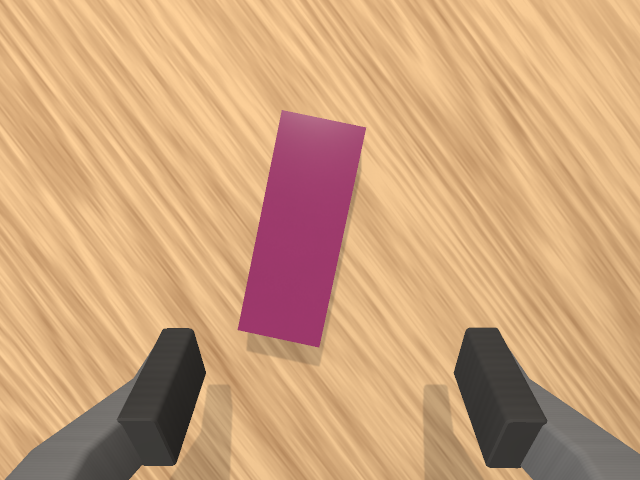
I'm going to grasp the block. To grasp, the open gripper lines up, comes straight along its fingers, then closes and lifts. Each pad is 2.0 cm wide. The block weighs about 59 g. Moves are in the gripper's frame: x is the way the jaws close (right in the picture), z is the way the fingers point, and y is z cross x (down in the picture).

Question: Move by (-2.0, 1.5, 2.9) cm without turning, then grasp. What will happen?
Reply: It's held firmly, and lifts cleanly.

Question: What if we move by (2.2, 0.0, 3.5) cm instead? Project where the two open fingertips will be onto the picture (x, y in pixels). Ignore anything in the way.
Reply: (279, 282) and (487, 281)

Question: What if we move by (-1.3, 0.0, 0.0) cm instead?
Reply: (160, 351) and (417, 351)

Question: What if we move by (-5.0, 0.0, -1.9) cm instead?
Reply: (9, 405) and (301, 405)

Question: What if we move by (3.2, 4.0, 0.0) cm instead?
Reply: (303, 421) and (523, 422)
